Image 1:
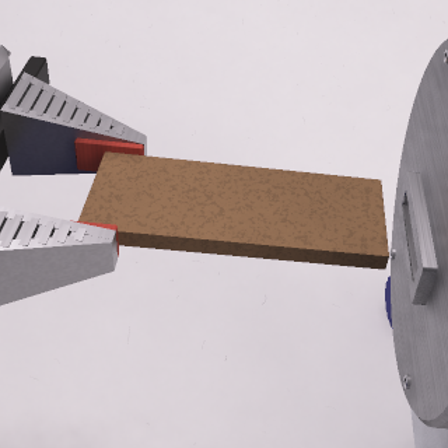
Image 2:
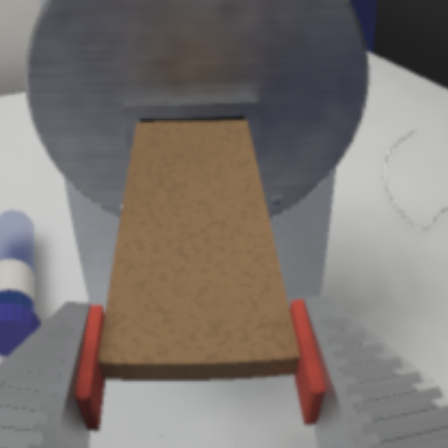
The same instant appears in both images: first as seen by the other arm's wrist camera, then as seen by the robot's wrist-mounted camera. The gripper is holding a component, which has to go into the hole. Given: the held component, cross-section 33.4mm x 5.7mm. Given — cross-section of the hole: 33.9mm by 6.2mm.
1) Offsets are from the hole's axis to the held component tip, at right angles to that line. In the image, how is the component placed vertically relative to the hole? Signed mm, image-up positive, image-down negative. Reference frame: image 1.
+3 mm
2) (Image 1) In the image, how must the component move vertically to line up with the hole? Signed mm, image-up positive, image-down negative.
-3 mm
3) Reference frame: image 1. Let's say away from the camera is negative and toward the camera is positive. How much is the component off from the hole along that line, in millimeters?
+3 mm
